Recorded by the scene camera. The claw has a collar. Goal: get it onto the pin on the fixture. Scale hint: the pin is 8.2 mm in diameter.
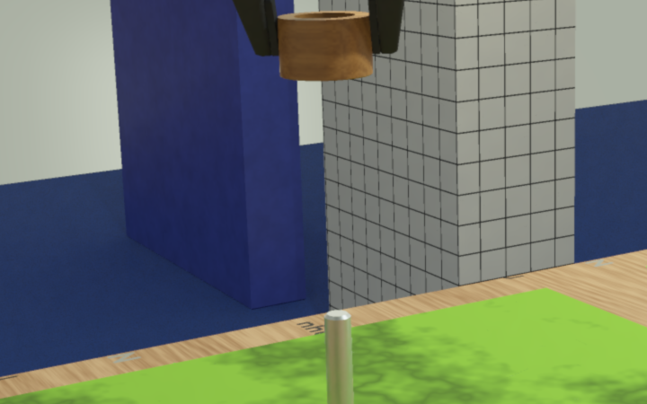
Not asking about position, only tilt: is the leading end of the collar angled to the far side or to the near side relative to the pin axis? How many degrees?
0°
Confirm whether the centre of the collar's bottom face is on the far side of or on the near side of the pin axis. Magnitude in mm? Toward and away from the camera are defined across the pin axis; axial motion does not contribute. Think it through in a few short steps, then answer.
Leading end at [326, 74], pin at [337, 313]
Gap along the axis ≈ 72.5 mm
Pushed straight on, it lands at [334, 308]
Its miss has a component of 4.8 px to the far side
Scale that way ≈ 0.99 px/mm
Offset = 4.8 / 0.99 = 4.8 mm
Answer: far side, 4.8 mm
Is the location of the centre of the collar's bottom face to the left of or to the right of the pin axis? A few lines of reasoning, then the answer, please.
Leading end at [326, 74], pin at [337, 313]
Gap along the axis ≈ 72.5 mm
Pushed straight on, it lands at [334, 308]
Its miss has a component of 2.3 px left
Scale that way ≈ 3.26 px/mm
Offset = 2.3 / 3.26 = 0.7 mm
Answer: left
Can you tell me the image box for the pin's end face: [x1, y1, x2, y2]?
[327, 310, 347, 316]
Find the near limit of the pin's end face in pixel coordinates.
[337, 316]
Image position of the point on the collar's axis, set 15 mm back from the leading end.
[324, 23]
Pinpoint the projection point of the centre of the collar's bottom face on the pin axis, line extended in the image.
[328, 76]
